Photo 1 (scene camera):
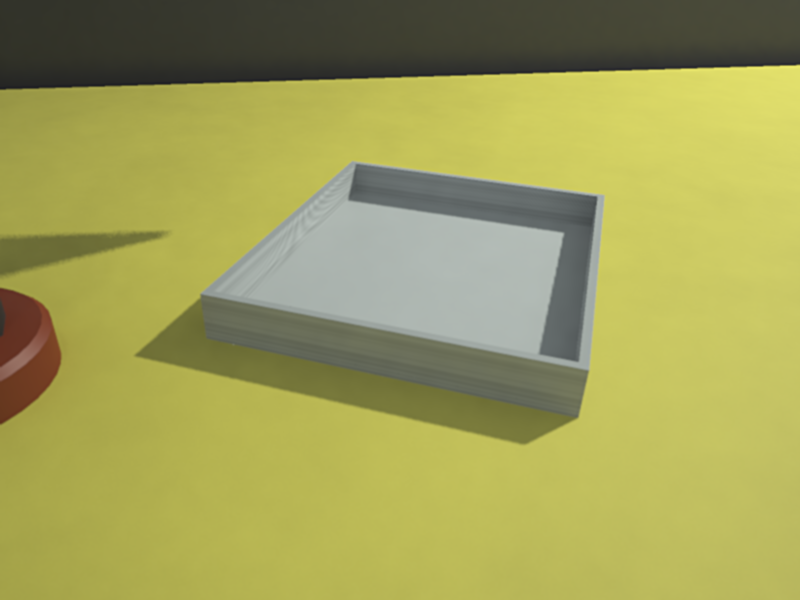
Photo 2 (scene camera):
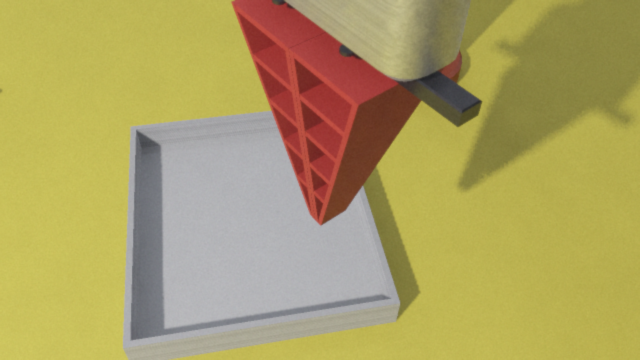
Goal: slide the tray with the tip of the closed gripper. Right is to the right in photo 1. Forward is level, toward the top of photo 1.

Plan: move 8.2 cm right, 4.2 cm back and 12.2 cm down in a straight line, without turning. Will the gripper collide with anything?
Yes.
